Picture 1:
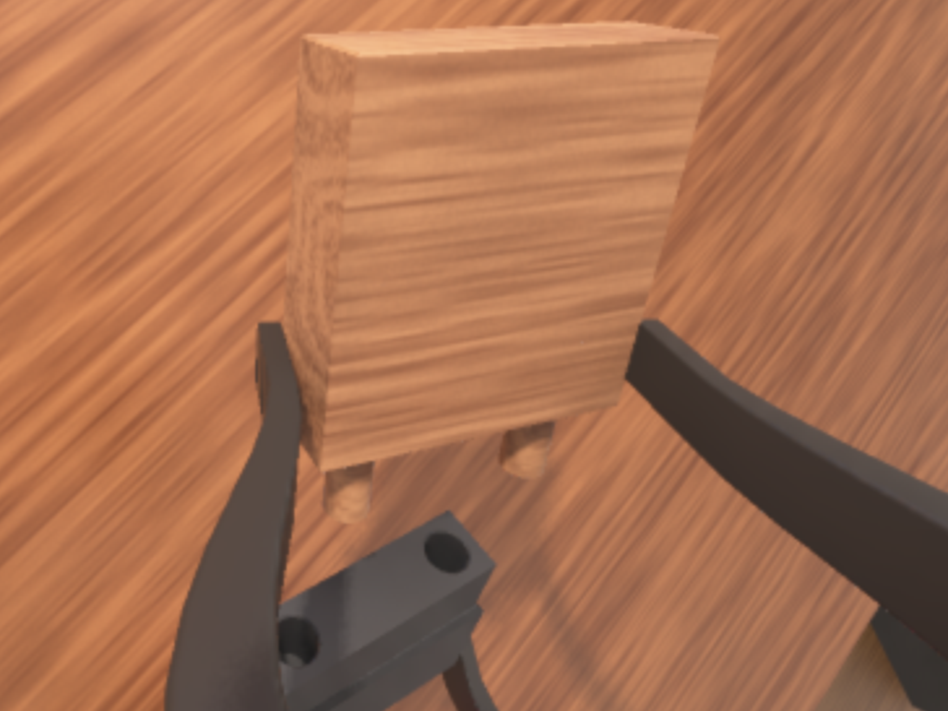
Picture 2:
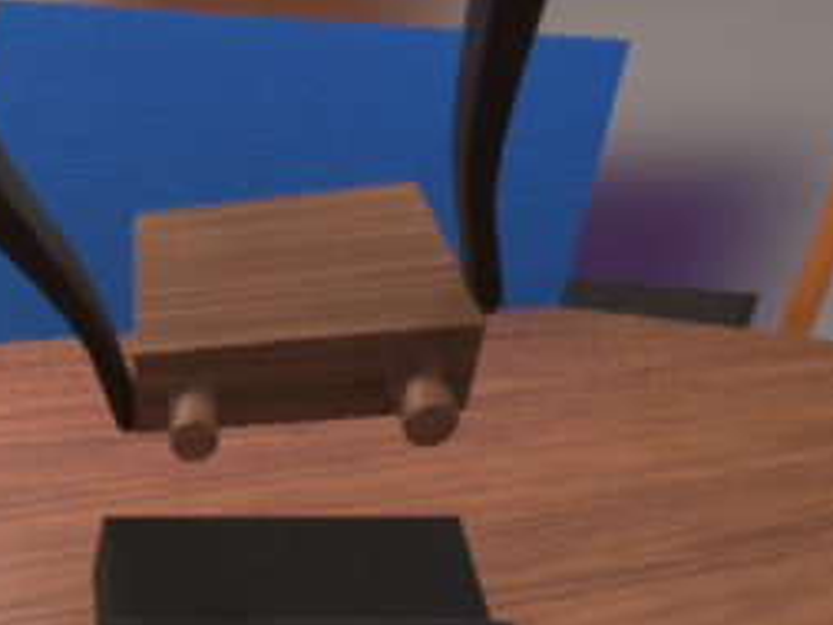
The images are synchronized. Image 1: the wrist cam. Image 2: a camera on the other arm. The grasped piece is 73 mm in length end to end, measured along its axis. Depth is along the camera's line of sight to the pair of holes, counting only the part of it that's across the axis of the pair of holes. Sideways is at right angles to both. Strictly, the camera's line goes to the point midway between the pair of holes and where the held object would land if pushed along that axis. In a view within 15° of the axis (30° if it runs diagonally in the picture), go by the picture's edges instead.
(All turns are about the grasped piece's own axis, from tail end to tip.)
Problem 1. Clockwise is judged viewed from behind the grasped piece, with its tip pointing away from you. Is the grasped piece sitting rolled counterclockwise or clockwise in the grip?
Counterclockwise
